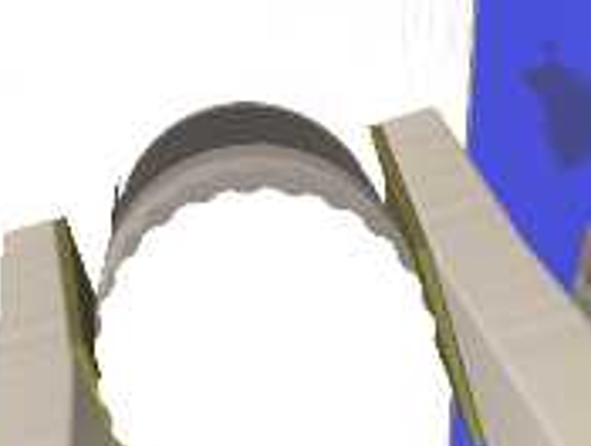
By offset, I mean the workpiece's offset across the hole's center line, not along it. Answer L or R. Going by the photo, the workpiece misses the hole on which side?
L
